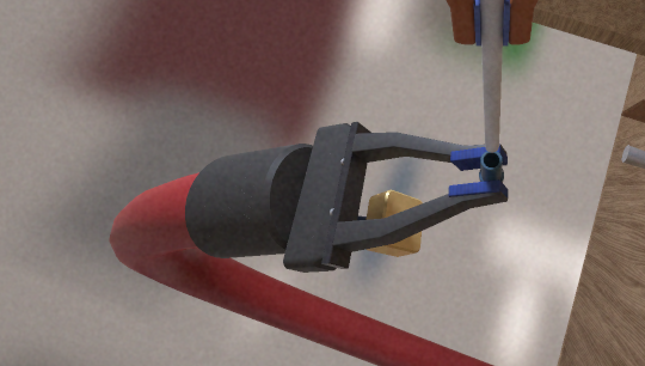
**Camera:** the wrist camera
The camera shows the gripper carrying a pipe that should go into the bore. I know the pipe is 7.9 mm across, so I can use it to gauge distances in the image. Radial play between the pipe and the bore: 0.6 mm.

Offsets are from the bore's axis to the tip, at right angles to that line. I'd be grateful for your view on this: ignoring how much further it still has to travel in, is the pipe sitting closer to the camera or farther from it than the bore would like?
farther
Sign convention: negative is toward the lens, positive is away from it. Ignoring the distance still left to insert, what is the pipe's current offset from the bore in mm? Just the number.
4.9
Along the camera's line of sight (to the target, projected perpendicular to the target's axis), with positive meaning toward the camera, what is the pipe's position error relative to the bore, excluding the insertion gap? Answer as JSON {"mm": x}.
{"mm": -4.9}
